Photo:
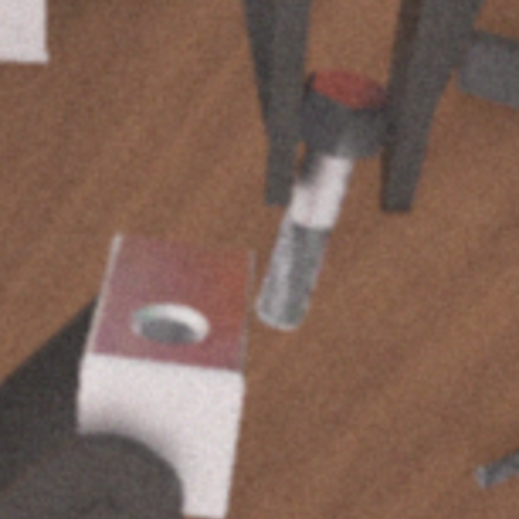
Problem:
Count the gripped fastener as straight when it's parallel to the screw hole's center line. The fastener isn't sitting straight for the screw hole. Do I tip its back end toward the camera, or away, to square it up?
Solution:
Away
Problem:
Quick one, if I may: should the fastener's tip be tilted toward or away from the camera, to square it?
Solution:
Toward
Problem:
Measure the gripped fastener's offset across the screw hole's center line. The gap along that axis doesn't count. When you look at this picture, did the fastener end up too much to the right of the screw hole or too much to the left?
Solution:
right
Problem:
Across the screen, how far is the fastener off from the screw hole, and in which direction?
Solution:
13.1 mm to the right
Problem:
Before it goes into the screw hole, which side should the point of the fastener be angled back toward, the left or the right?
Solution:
It should be angled back toward the right.
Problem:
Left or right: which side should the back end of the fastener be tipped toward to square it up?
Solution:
Left
